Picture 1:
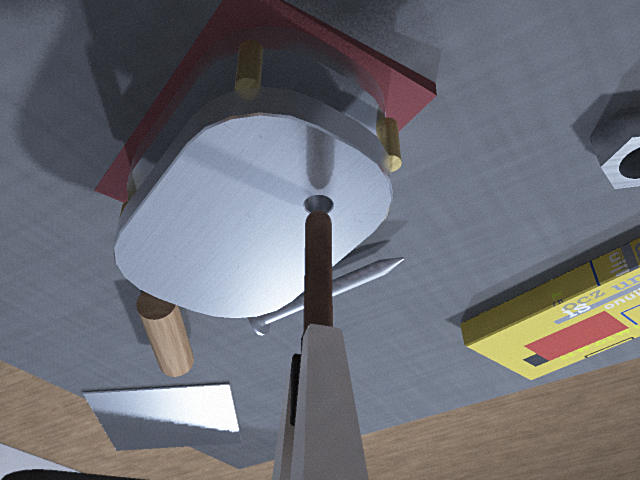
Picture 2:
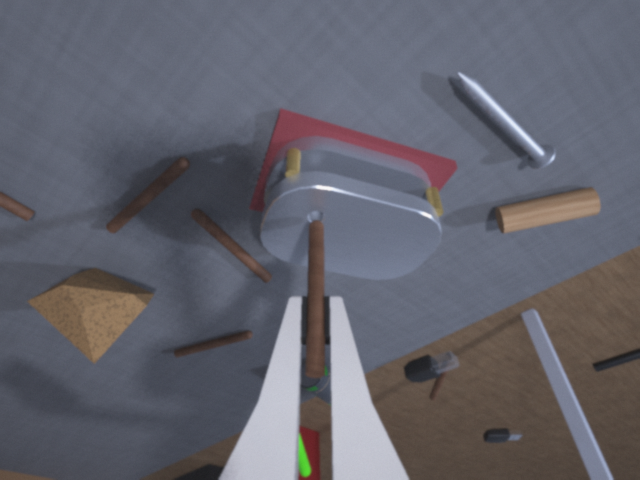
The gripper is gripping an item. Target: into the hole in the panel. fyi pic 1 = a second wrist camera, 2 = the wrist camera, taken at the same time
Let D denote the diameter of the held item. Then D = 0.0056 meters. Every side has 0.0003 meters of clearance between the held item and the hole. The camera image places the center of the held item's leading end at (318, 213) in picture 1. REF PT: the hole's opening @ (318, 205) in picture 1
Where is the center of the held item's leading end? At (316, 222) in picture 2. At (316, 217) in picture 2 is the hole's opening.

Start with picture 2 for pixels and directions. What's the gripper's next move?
It's lined up and straight, so slide it straight in.
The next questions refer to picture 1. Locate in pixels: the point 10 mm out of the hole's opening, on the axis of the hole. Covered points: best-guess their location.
(318, 241)
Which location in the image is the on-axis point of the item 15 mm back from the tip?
(318, 270)
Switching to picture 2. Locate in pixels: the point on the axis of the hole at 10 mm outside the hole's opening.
(316, 238)
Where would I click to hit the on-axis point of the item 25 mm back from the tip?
(316, 278)
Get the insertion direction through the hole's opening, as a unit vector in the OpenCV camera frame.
[0.01, -0.78, 0.63]
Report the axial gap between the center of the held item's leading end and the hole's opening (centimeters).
0.23
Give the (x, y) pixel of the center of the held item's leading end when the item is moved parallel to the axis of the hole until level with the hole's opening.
(316, 217)
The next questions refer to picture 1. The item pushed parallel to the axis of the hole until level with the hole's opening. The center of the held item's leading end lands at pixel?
(318, 205)
